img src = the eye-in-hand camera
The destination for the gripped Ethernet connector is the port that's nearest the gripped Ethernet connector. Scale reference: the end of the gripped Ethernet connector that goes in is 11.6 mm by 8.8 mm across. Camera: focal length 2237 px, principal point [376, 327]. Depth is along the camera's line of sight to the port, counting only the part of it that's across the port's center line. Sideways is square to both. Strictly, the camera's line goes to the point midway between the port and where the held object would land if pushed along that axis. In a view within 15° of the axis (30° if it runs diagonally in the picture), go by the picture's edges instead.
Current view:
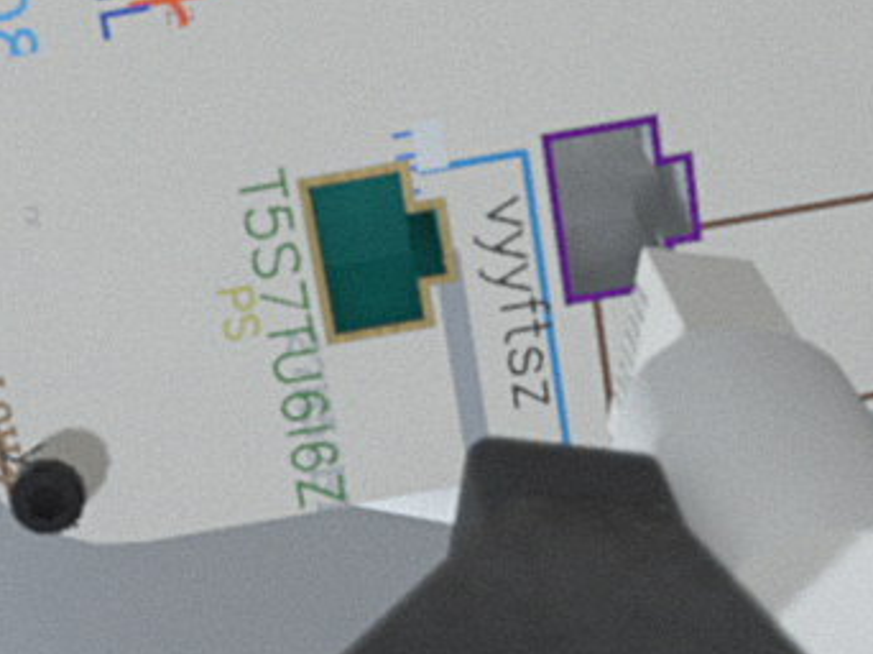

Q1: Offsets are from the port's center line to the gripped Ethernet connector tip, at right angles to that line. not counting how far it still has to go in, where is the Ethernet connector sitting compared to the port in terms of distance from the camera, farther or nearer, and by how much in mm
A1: nearer, 3.1 mm

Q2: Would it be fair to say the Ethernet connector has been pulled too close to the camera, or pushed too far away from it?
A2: pulled

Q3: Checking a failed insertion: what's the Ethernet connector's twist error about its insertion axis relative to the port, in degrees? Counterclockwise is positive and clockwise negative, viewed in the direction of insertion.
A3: -17.8°
